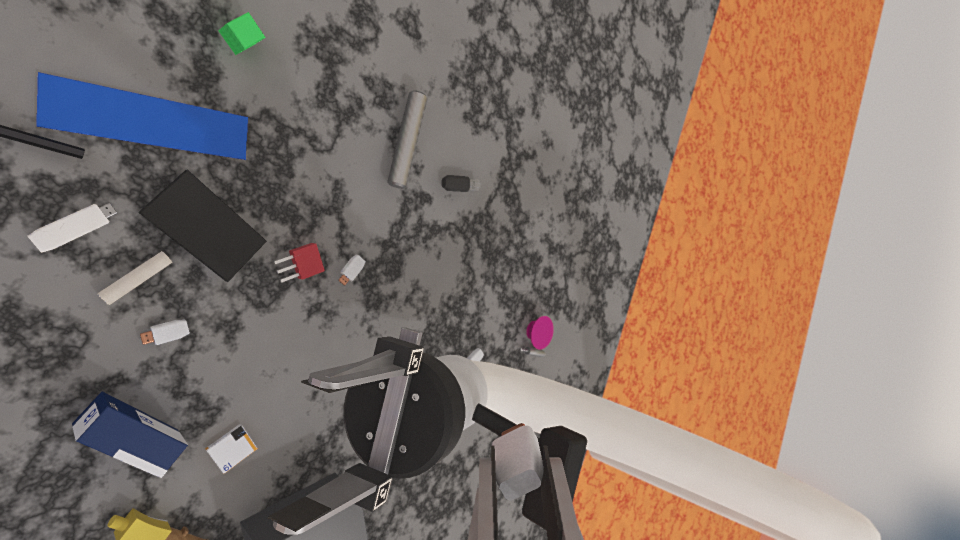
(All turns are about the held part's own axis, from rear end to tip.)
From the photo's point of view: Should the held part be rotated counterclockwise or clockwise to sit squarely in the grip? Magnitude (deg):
clockwise, 28.3°
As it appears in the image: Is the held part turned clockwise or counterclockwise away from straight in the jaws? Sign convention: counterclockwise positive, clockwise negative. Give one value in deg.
+28.3
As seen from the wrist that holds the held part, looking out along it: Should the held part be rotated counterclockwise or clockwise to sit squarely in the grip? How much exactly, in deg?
clockwise, 28.3°
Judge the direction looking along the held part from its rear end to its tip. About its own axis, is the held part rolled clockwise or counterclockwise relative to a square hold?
counterclockwise
